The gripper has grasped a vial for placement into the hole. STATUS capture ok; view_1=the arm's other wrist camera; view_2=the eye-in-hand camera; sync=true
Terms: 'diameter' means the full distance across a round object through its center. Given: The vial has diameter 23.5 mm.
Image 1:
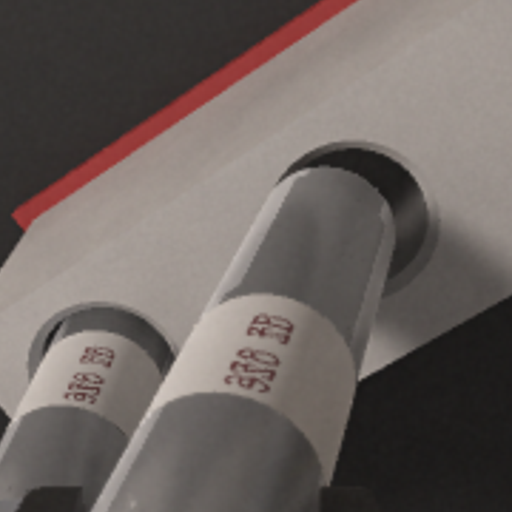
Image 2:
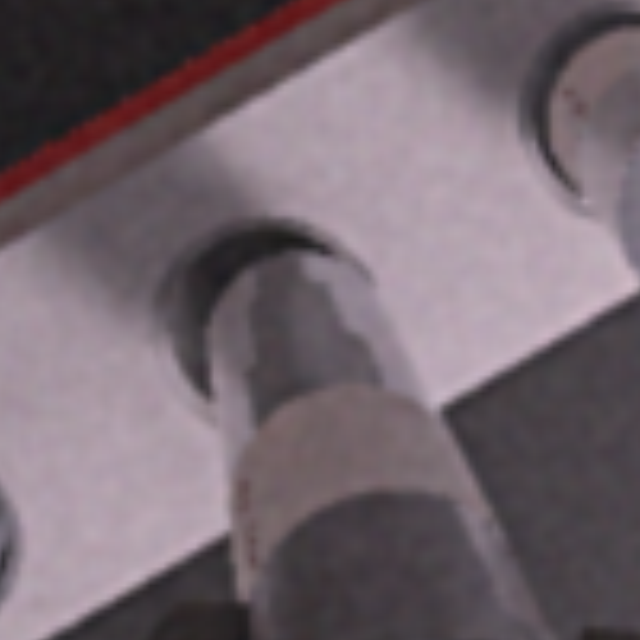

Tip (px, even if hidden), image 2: [300, 339]
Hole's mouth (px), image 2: [268, 329]
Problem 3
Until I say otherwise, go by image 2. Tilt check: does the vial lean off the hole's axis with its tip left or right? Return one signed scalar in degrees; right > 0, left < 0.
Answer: -6
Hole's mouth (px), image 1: [352, 224]
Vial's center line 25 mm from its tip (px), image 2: [319, 402]
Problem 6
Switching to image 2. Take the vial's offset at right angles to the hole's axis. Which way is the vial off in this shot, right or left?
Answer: It's off to the right.
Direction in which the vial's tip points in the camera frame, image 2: [-0.21, -0.21, 0.96]
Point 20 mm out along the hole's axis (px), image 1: [350, 269]
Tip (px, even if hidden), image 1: [327, 230]
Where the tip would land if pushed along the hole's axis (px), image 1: [328, 223]
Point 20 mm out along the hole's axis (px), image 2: [261, 375]
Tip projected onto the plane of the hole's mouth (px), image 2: [300, 331]
